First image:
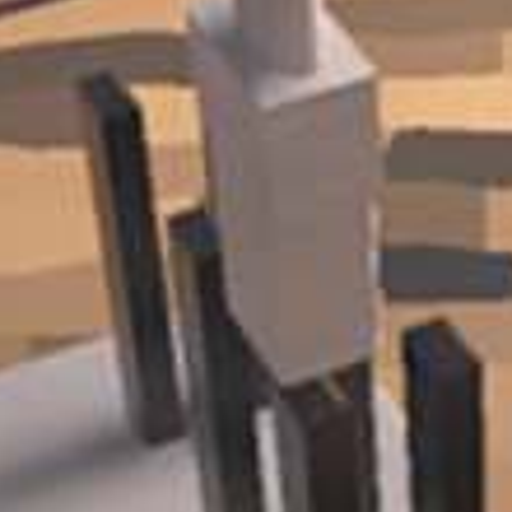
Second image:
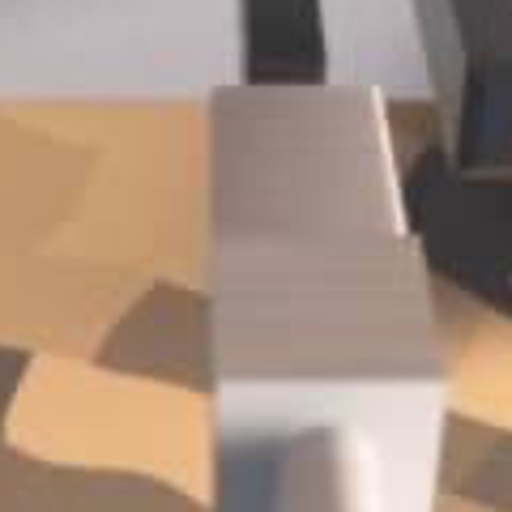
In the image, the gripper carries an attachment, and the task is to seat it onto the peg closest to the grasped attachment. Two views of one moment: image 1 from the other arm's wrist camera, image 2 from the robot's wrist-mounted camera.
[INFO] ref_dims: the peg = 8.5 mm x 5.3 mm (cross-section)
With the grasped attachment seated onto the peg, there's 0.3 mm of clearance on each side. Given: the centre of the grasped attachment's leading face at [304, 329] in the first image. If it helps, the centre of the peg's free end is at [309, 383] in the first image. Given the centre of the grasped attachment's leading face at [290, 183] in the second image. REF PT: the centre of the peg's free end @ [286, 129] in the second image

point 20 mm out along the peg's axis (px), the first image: [295, 225]
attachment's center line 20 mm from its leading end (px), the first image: [290, 164]
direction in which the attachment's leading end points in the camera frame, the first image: [-0.02, 0.79, 0.61]
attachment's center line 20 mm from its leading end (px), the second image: [307, 365]
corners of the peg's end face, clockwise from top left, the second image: [267, 88], [307, 88], [303, 168], [265, 168]
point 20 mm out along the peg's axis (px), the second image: [300, 293]
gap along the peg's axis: 7.2 mm
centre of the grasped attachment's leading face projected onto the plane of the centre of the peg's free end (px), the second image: [286, 129]
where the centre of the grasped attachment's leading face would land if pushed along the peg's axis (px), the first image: [309, 383]
